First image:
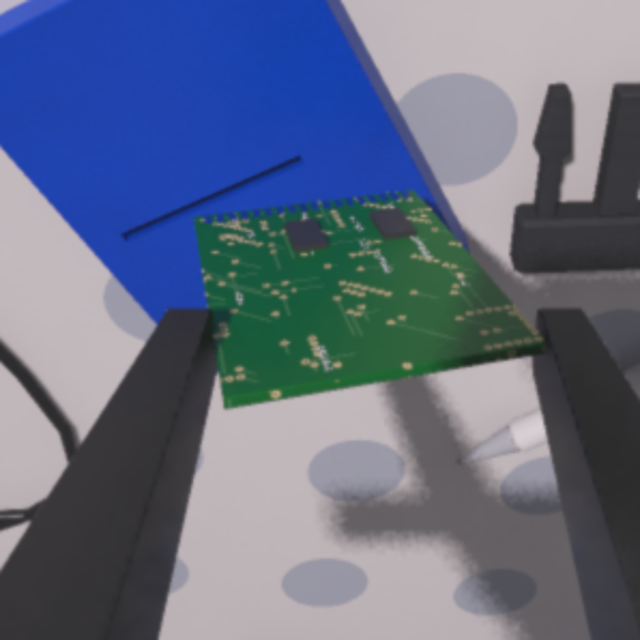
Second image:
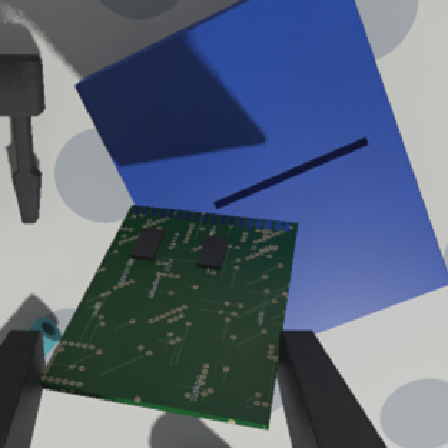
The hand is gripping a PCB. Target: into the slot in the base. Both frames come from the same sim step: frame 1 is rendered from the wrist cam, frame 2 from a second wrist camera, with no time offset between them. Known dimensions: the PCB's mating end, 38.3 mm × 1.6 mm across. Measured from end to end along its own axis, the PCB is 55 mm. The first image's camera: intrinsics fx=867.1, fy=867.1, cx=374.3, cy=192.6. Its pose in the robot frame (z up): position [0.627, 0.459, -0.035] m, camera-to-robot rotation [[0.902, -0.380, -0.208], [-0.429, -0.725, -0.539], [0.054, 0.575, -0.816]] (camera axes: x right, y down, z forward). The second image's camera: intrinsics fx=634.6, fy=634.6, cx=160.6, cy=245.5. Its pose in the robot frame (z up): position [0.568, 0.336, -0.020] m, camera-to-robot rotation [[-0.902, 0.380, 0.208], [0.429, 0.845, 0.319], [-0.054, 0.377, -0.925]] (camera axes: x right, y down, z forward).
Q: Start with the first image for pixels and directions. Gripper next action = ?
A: Tilt the PCB's back end 9 degrees left and 16 degrees to the far side, pivoting on its leading end. Roll it 26 degrees counterclockwise, as seen from its back end. Shift the PCB 17.1 mm left and 9.4 mm to the far side. Then push it straight in.

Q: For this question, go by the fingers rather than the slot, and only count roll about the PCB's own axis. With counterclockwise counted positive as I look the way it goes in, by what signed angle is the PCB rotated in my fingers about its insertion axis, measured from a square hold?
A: 2°

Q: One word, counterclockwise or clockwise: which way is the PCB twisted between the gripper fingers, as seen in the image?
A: counterclockwise
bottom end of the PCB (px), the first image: [306, 206]
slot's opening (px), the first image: [210, 199]
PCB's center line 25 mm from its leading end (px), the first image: [336, 266]
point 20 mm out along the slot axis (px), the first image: [198, 268]
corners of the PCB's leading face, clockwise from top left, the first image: [193, 216], [412, 189], [412, 197], [194, 225]
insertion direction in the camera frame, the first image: [-0.05, -0.58, 0.82]
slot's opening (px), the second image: [289, 174]
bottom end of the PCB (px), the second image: [212, 215]
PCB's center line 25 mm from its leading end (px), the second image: [189, 285]
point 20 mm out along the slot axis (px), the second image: [301, 200]
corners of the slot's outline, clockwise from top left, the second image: [213, 202], [366, 136], [369, 144], [216, 209]
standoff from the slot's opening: 12.3 mm
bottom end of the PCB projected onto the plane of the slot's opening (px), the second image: [211, 199]
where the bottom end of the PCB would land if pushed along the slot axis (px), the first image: [307, 167]
